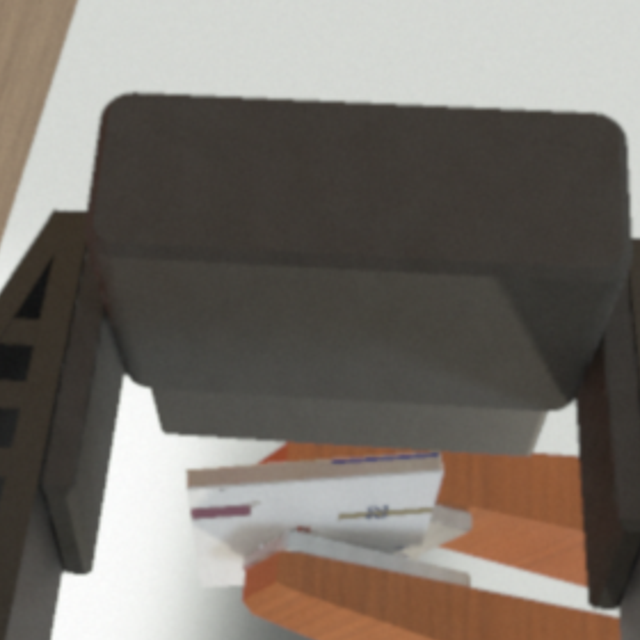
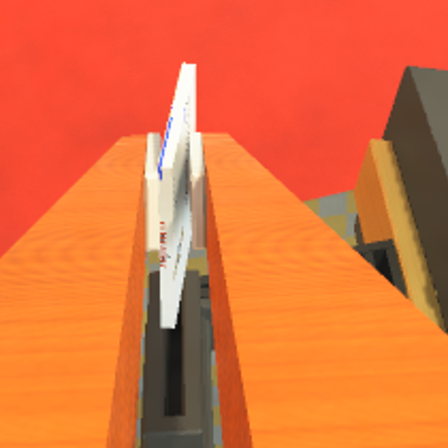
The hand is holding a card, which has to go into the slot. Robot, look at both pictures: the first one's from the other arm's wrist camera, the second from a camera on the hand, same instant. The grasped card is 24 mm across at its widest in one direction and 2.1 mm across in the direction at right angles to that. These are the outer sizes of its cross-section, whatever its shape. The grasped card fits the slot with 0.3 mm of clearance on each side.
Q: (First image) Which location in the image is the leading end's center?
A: (314, 470)
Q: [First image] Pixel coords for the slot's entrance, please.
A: (347, 395)
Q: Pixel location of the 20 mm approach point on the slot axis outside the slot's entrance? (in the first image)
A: (343, 472)
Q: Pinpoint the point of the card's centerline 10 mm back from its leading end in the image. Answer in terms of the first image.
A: (311, 505)
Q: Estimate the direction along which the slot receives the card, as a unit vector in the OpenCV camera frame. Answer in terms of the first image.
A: [-0.03, -0.47, -0.88]
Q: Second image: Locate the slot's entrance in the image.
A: (173, 344)
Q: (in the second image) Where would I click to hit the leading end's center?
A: (179, 266)
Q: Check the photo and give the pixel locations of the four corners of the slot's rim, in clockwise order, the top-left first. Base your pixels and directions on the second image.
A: (166, 284), (181, 283), (181, 412), (164, 413)
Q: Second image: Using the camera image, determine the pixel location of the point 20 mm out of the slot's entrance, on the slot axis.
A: (168, 259)
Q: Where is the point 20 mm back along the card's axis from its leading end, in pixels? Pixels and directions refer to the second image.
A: (178, 172)
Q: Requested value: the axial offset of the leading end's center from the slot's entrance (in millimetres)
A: 15.2 mm
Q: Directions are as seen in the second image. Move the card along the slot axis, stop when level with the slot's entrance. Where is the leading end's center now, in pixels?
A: (183, 329)
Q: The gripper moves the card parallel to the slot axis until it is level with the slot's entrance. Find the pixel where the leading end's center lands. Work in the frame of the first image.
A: (314, 411)
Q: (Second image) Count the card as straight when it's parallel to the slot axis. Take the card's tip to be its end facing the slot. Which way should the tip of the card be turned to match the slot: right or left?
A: Right
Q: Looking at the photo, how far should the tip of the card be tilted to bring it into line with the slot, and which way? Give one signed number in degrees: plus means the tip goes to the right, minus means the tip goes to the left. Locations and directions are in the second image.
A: 2°
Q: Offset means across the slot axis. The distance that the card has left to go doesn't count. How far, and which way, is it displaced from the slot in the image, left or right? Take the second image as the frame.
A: 1.7 mm right
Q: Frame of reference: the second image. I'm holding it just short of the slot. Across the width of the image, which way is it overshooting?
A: To the right.
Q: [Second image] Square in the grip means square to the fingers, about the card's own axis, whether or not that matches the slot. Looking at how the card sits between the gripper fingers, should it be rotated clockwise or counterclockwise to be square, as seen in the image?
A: Counterclockwise
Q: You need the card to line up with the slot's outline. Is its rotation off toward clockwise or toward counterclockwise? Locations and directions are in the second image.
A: It's off toward clockwise.
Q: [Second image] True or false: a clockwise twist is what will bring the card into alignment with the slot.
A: False
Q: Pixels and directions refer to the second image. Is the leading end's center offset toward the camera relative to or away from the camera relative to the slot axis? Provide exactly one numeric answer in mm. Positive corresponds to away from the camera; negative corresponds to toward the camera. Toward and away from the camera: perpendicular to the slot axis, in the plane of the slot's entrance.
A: 2.7
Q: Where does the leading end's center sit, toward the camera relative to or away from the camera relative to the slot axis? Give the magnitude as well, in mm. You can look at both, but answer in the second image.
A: Away, 2.7 mm
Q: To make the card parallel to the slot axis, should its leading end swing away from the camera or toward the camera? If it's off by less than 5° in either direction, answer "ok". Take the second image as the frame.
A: ok
